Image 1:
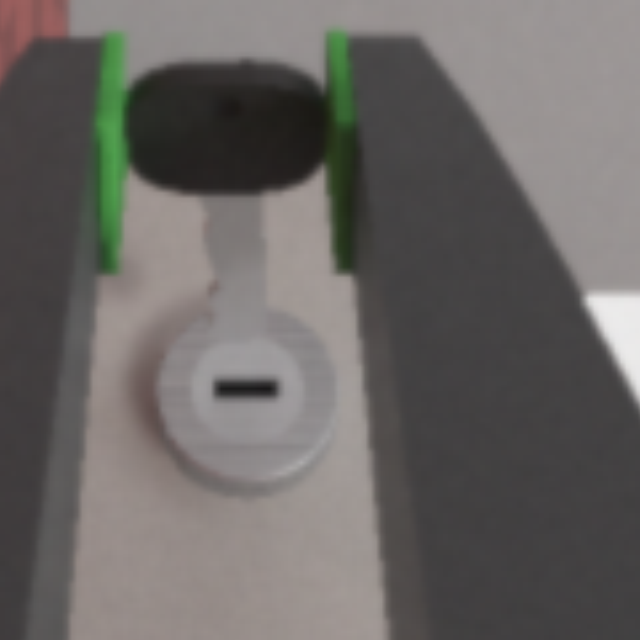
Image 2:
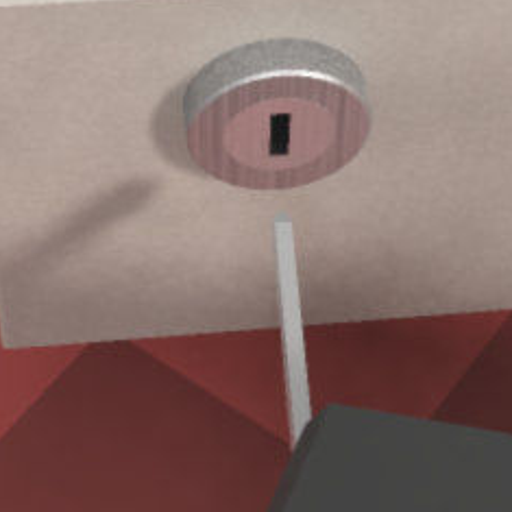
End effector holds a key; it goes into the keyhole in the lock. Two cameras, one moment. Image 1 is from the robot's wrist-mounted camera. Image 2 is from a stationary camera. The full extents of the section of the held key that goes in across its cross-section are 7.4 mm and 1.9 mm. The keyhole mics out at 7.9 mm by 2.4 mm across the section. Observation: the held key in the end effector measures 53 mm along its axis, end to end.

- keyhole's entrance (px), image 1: (247, 388)
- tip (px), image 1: (236, 335)
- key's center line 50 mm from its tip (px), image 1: (223, 92)
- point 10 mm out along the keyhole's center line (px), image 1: (248, 351)
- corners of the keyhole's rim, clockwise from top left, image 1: (214, 379), (280, 378), (280, 398), (214, 398)
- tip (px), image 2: (280, 219)
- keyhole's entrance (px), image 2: (279, 134)
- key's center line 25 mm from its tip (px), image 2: (298, 410)
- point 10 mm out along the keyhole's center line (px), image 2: (289, 201)
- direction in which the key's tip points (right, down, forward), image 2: [-0.08, -0.76, 0.65]
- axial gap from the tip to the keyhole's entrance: 11.5 mm
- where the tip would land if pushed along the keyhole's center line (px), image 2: (269, 142)
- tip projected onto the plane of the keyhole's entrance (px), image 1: (236, 378)
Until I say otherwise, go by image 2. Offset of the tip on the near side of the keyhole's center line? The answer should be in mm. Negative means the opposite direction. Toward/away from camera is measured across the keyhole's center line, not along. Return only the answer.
-1.2
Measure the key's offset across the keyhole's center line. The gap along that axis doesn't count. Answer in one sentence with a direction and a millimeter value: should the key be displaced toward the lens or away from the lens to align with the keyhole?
It should be displaced 1.2 mm toward the lens.
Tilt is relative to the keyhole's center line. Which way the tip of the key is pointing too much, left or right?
It points too much to the right.
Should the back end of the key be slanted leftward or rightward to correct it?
It should be slanted rightward.
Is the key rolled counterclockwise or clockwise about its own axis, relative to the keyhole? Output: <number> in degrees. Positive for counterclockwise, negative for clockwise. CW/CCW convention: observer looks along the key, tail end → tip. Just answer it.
0.0
